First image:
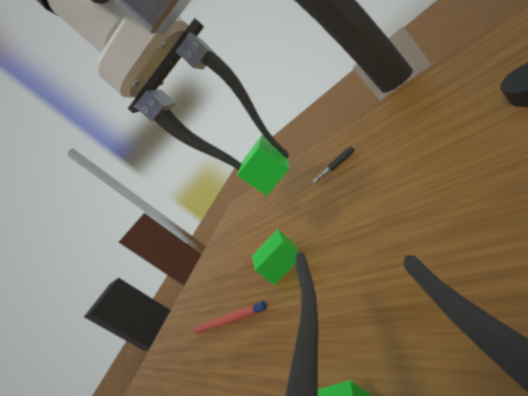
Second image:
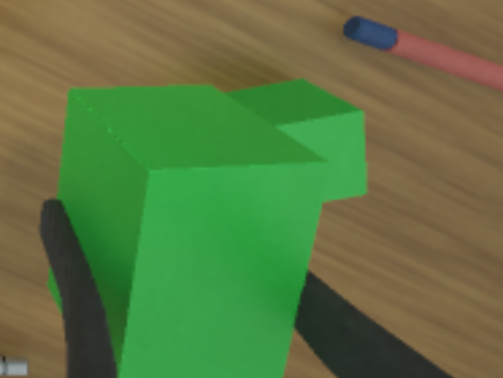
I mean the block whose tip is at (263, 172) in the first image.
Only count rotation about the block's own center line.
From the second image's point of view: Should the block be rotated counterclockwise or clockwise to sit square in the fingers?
Clockwise
